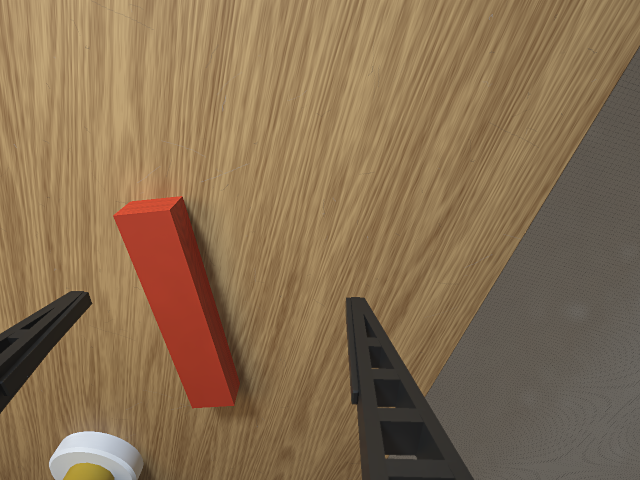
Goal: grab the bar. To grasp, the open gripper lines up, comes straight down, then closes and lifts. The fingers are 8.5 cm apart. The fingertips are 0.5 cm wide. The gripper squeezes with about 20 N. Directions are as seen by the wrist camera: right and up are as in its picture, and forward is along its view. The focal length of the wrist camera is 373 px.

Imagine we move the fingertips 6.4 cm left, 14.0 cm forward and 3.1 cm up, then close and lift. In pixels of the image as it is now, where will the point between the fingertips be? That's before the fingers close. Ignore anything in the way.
(181, 224)

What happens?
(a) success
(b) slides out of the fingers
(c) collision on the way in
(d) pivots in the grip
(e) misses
a

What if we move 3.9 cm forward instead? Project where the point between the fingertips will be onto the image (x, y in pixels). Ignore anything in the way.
(242, 285)

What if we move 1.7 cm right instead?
(268, 300)

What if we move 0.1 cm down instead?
(217, 303)

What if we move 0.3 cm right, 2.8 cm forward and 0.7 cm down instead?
(244, 306)

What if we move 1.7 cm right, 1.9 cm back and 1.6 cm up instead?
(258, 254)

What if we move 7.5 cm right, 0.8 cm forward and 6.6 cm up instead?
(436, 110)

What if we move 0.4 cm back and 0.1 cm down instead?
(214, 304)
